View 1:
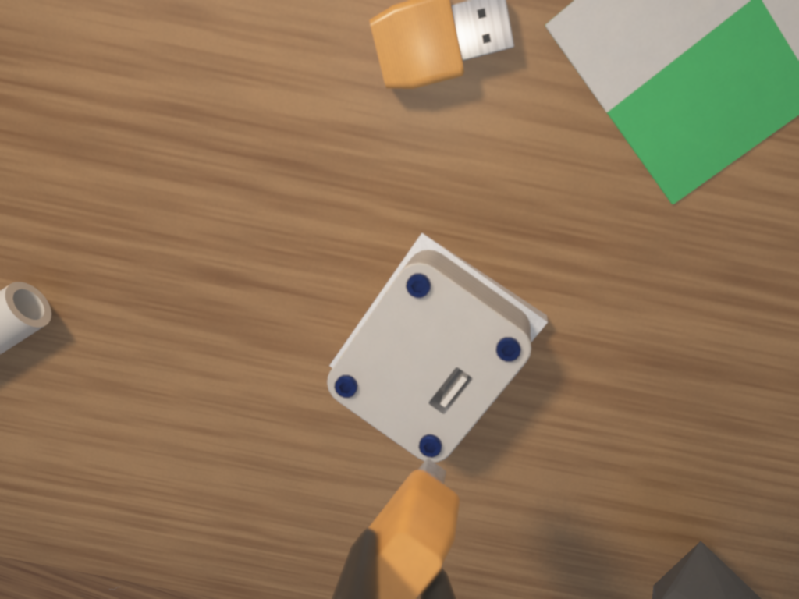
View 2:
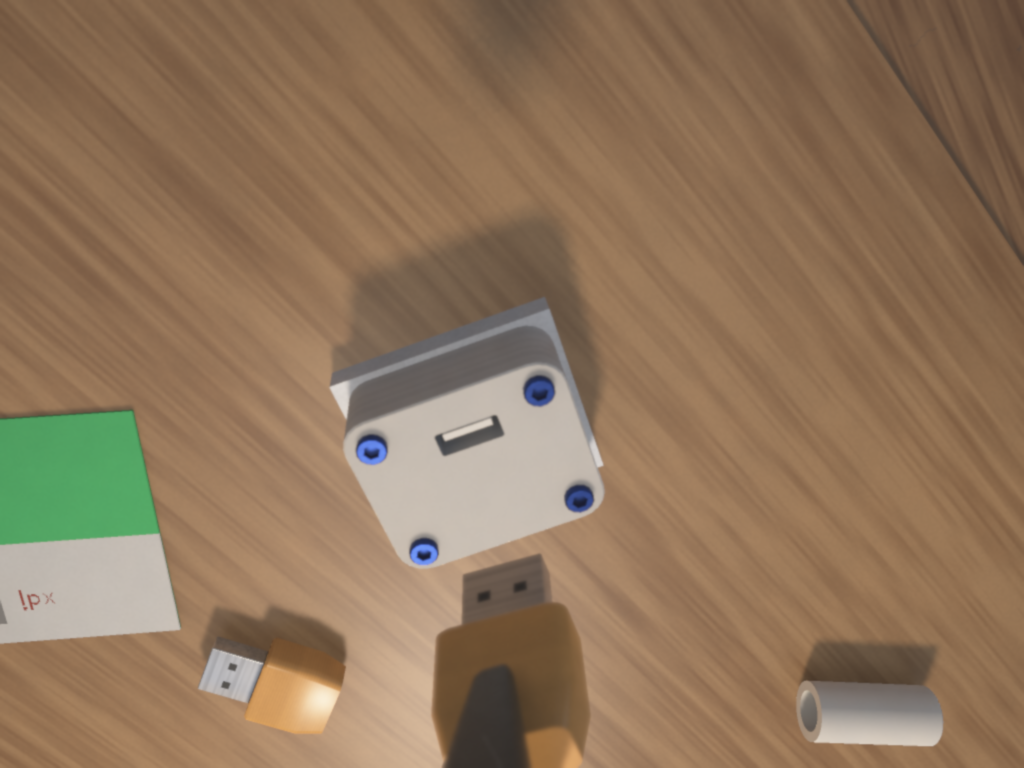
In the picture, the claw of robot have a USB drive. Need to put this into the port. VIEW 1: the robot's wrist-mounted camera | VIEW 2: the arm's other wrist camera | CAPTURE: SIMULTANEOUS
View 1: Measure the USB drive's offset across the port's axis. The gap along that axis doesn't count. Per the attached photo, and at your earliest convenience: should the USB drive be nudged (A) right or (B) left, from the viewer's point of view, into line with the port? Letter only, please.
A
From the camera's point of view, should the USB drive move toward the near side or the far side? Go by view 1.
Toward the near side.
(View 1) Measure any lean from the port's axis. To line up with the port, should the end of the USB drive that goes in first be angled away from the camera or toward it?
toward
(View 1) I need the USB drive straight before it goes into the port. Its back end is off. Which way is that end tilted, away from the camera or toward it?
Toward the camera.
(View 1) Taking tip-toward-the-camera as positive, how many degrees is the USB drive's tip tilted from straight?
-5.4 degrees
